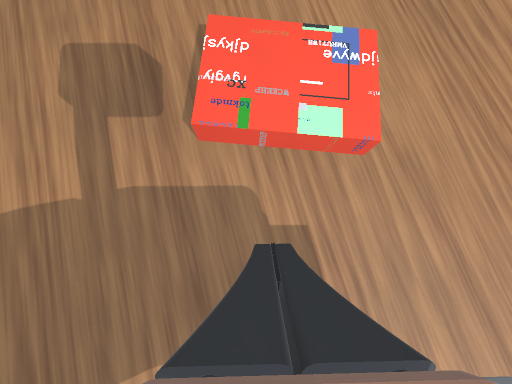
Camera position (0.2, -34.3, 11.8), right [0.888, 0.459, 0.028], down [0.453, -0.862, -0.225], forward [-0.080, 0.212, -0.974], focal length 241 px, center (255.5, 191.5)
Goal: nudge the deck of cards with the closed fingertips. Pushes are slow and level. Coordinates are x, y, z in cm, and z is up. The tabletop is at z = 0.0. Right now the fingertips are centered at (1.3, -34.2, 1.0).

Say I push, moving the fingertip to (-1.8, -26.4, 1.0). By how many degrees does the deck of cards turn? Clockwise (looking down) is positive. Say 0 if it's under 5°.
0
